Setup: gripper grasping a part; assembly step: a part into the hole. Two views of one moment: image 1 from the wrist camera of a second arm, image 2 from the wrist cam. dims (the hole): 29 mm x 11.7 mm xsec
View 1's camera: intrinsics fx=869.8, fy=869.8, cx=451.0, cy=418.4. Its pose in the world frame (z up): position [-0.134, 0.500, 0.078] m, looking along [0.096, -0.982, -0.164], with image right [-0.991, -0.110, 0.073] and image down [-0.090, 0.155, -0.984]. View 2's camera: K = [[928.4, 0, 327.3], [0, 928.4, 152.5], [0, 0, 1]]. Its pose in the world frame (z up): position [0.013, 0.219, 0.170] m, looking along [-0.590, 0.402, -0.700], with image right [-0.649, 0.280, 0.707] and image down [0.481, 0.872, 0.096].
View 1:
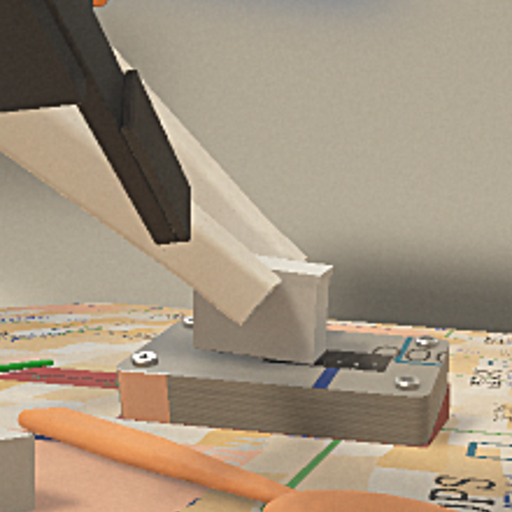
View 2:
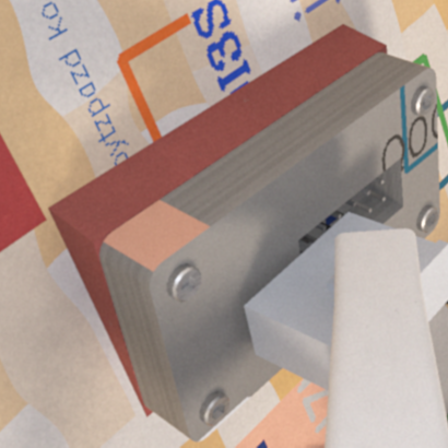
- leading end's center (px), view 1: (260, 350)
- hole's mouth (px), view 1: (328, 358)
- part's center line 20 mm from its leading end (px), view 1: (262, 266)
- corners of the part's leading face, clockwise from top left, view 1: (193, 348), (211, 336), (325, 351), (313, 365)
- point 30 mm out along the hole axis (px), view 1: (326, 231)
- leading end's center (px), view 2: (302, 280)
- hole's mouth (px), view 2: (354, 222)
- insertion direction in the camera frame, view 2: [-0.76, -0.31, 0.57]
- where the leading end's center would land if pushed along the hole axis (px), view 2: (297, 277)
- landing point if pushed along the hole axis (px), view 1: (260, 355)
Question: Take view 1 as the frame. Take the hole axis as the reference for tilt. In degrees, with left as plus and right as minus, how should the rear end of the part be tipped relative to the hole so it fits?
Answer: +4°
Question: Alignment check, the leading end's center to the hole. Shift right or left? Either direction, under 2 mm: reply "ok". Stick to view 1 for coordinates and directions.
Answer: right
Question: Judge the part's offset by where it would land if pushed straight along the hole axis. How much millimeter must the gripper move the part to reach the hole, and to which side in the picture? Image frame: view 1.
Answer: 15.7 mm to the right
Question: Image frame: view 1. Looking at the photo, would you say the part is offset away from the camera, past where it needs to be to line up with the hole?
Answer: Yes
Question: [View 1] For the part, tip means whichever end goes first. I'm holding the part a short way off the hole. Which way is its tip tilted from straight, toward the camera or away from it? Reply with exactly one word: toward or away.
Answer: toward
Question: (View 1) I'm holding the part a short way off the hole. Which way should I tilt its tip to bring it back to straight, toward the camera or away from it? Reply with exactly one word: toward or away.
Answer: away
